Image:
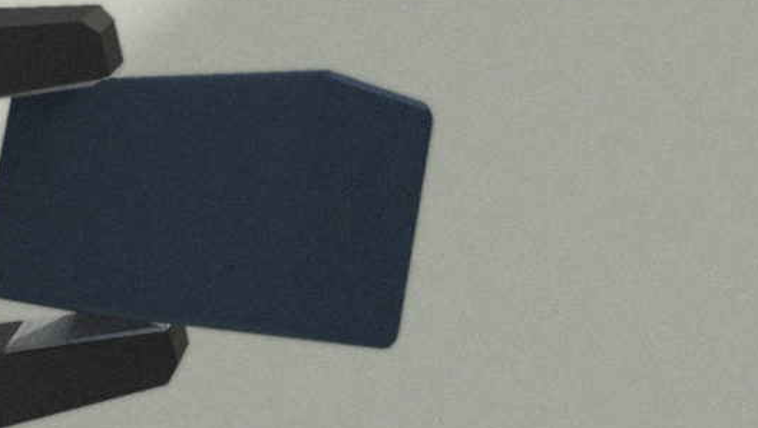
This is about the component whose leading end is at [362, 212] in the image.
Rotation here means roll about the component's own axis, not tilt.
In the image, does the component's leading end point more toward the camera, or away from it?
Toward
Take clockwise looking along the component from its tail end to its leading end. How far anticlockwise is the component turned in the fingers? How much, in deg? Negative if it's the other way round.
31
